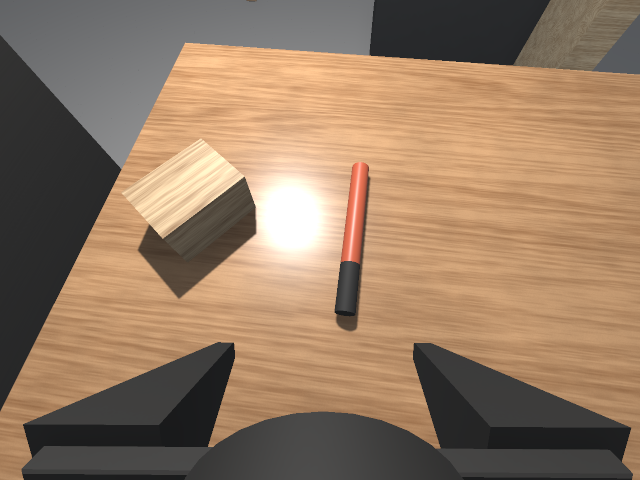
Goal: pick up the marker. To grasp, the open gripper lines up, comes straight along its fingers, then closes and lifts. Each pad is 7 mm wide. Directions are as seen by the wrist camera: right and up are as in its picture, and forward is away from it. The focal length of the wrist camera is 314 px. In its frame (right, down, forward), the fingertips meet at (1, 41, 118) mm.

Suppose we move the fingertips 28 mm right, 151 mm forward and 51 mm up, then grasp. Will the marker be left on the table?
No

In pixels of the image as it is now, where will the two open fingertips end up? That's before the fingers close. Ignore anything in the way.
(315, 228) and (393, 228)

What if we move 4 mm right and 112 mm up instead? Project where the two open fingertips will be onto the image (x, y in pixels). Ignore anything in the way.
(244, 50) and (423, 49)
